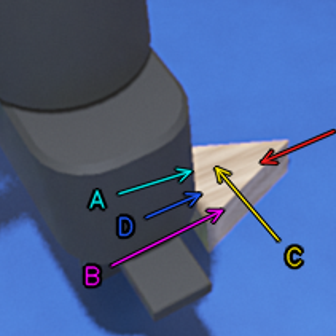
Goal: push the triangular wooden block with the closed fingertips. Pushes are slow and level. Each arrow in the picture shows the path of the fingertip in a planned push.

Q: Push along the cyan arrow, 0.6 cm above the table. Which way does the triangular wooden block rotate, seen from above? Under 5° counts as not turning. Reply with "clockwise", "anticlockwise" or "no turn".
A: clockwise
